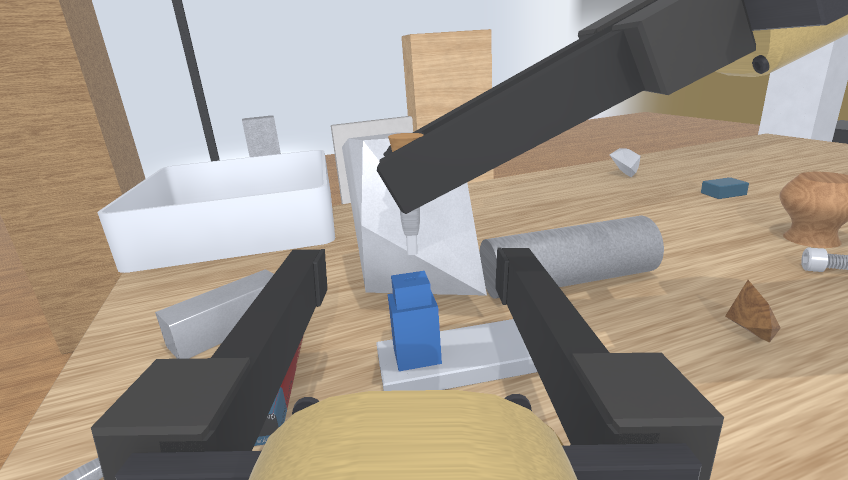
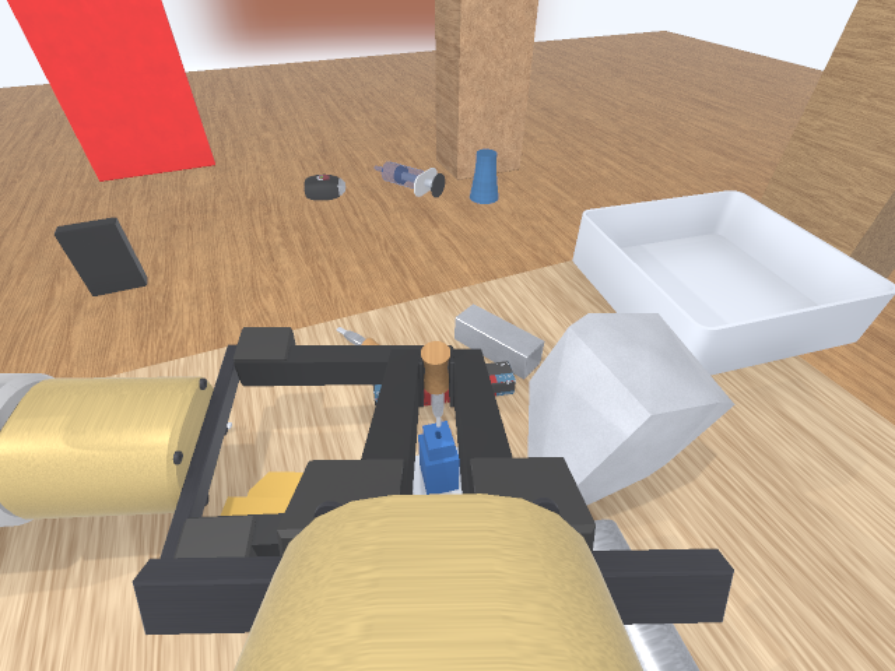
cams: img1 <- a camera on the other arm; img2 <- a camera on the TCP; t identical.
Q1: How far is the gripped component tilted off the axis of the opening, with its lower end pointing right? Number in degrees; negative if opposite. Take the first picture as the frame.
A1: -2
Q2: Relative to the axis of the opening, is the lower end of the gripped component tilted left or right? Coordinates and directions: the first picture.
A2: left
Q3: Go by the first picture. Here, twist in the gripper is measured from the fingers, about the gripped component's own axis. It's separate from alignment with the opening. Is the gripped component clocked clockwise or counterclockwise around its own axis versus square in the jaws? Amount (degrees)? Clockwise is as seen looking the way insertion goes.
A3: Hard to tell from this view: somewhere between 30° clockwise and 8° counterclockwise. I'd look again from closer, or from another side.
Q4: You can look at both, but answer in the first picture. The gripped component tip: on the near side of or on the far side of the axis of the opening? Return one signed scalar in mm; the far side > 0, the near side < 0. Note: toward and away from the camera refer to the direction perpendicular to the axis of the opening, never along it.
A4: 0.0
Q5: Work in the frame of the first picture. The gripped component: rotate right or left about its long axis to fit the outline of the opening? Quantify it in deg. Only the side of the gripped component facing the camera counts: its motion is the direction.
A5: Can't tell exactly from this view: probably between 7° right and 45° right. A closer look or another angle would help.
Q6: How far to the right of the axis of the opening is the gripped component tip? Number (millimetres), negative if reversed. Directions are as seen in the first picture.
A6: 1.7
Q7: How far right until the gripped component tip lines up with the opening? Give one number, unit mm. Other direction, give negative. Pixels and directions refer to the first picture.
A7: -1.7
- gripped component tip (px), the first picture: (412, 253)
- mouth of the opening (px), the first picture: (410, 279)
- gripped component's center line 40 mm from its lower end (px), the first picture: (406, 146)
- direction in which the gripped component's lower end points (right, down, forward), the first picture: [0.04, 0.92, 0.39]
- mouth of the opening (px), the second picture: (438, 434)
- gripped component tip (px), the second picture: (438, 423)
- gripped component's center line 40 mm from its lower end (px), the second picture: (436, 359)
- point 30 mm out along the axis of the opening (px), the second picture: (437, 390)
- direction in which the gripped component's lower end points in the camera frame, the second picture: [0.01, 0.72, 0.69]
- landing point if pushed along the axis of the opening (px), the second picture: (438, 438)
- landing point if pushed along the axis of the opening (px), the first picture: (414, 278)
